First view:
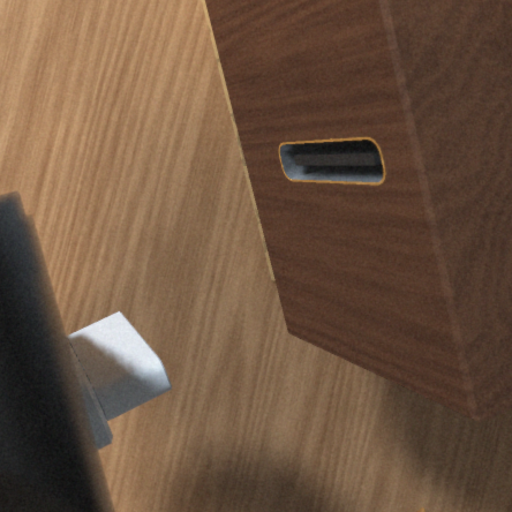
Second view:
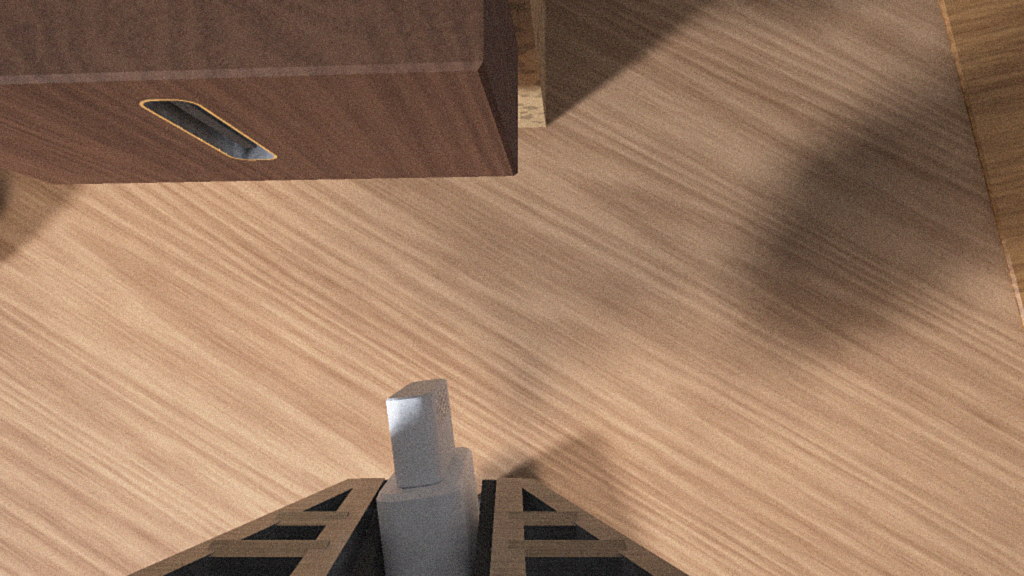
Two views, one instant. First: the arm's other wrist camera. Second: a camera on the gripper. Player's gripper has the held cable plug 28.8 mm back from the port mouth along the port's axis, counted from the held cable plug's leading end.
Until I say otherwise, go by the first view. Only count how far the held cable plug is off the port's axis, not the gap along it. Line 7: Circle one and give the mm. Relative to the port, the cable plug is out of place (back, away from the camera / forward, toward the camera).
Back, away from the camera, 18.2 mm
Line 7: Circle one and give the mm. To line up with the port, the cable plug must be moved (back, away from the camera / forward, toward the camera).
Forward, toward the camera, 18.2 mm
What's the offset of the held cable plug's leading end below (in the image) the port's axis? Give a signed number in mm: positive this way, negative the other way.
16.4
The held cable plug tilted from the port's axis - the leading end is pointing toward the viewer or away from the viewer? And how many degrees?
Toward, 5 deg
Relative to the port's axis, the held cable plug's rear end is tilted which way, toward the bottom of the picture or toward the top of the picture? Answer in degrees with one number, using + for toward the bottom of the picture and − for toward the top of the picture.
6
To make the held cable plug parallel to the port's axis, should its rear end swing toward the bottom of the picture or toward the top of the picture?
Up
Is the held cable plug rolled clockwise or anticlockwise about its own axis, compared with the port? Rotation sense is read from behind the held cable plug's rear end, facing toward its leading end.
Clockwise
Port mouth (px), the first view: (325, 161)
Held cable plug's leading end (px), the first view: (143, 346)
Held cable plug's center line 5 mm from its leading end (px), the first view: (113, 360)
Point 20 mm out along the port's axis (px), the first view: (195, 203)
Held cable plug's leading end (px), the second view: (419, 387)
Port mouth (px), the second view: (216, 133)
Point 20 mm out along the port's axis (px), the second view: (210, 311)
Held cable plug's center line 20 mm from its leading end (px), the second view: (439, 549)
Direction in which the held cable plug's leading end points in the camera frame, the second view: [-0.13, -0.99, 0.04]
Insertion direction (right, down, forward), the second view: [0.00, -1.00, 0.08]
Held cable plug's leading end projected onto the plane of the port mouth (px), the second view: (421, 158)
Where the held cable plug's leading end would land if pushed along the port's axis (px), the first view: (307, 286)
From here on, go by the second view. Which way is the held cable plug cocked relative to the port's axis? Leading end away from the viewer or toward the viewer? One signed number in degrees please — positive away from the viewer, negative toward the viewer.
-1
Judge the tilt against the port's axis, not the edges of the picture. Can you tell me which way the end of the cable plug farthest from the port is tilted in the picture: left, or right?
Right
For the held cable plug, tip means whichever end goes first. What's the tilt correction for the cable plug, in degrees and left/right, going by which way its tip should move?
8° right
